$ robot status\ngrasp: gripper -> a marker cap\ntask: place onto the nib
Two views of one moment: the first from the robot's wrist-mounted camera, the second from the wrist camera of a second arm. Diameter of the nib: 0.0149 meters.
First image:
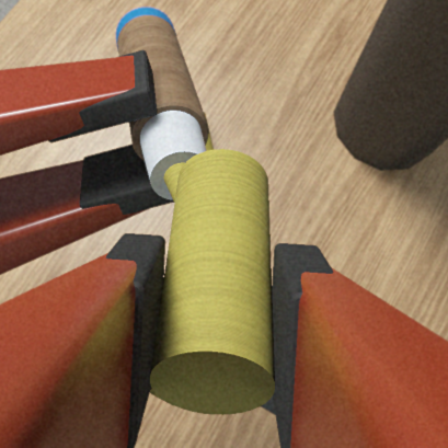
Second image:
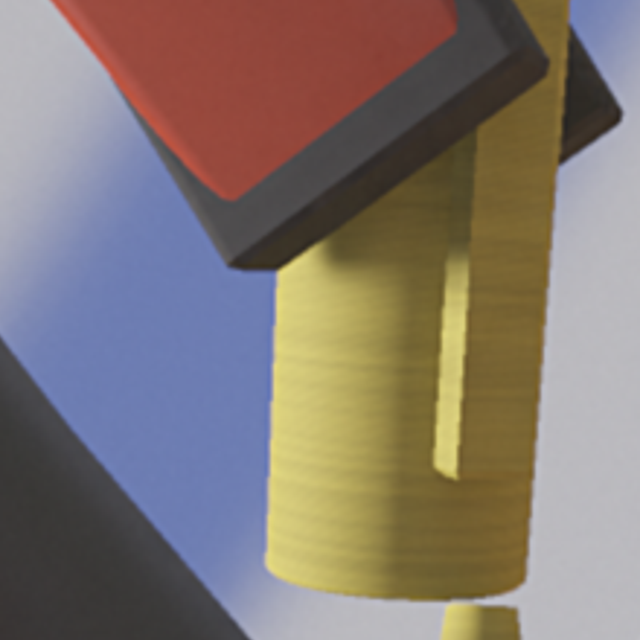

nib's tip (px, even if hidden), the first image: (188, 207)
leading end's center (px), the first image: (223, 182)
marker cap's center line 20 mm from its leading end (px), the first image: (218, 266)
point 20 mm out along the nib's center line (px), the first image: (207, 282)
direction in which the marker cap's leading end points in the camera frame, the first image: [0.07, -0.62, 0.78]
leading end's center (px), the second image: (396, 574)
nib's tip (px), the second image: (482, 606)
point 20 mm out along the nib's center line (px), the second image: (493, 288)
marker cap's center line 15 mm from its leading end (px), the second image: (409, 349)
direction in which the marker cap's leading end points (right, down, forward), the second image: [-0.06, 0.97, 0.22]
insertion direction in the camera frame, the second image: [-0.04, 1.00, -0.05]
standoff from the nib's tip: 2.4 mm
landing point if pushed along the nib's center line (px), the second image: (395, 609)
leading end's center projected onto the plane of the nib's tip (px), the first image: (220, 174)

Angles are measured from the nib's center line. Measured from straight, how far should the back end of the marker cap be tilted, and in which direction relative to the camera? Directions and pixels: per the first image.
2°, toward the camera

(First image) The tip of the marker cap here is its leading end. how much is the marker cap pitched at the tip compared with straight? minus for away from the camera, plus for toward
+2°

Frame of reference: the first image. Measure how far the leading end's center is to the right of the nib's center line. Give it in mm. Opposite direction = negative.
8.0

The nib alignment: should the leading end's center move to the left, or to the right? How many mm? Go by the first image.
8.0 mm left

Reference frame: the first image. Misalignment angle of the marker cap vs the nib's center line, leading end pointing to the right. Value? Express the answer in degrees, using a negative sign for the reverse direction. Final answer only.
15

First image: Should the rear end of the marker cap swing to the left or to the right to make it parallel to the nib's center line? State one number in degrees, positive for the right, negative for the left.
15

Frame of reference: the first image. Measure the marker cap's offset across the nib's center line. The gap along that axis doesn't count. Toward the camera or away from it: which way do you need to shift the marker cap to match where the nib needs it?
Away

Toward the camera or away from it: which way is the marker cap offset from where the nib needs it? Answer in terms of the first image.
Toward

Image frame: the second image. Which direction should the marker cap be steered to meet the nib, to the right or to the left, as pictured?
It should be steered to the right.

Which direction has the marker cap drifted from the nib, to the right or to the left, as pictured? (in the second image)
It has drifted to the left.

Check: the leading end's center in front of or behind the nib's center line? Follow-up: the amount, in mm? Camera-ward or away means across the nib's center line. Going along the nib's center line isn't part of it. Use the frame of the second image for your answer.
8.2 mm behind
